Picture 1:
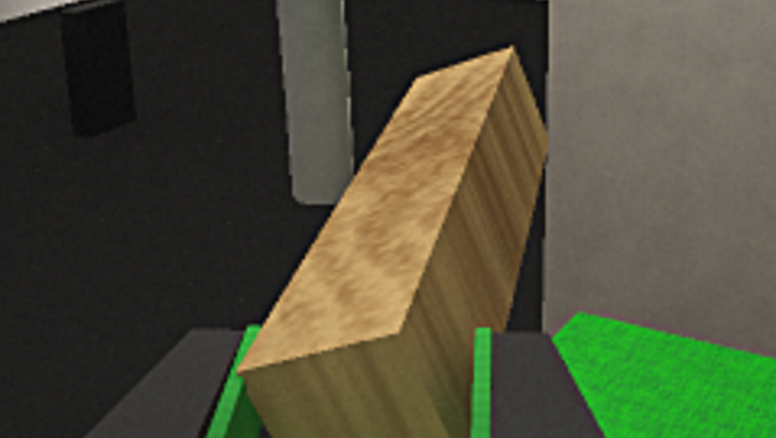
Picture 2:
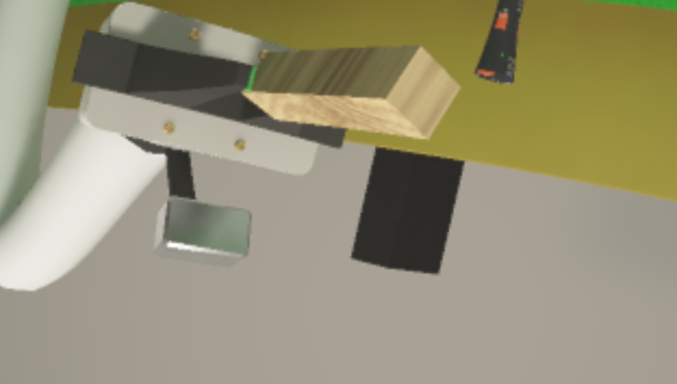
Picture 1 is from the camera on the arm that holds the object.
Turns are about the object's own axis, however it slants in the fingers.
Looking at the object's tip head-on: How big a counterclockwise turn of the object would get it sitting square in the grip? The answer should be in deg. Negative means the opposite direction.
20
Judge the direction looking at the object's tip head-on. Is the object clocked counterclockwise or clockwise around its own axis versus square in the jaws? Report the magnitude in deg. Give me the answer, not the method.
clockwise, 20 degrees
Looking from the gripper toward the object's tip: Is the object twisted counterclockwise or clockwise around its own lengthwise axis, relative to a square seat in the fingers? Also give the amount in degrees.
counterclockwise, 20 degrees
